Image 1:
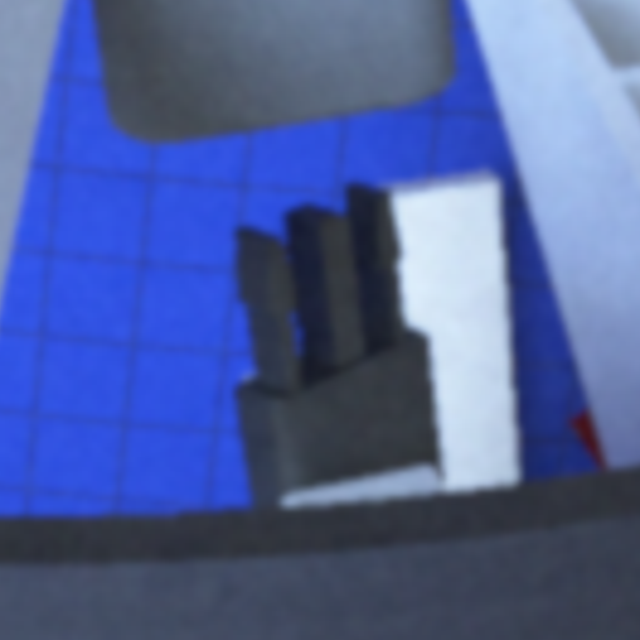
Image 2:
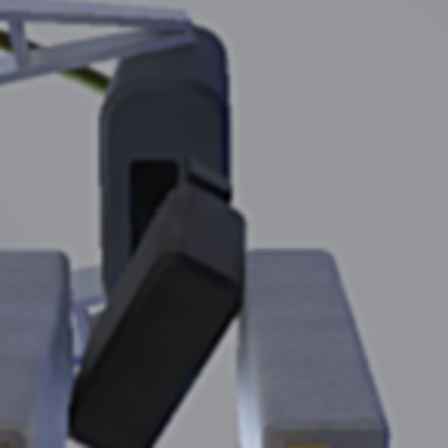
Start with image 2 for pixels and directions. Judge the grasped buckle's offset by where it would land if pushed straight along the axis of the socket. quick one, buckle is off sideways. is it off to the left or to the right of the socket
to the right
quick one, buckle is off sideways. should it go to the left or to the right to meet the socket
to the left
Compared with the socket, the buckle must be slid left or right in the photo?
Left
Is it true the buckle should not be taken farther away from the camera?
No
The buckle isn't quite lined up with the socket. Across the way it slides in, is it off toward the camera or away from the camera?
toward
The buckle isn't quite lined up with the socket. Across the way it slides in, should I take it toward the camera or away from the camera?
away
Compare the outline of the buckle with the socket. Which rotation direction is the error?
Clockwise
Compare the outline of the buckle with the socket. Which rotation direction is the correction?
Counterclockwise
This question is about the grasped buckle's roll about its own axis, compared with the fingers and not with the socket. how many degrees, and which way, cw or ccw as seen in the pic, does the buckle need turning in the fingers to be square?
29° ccw
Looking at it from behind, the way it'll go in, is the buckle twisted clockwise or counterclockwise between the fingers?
clockwise
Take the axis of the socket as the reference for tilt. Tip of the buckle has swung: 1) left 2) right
2
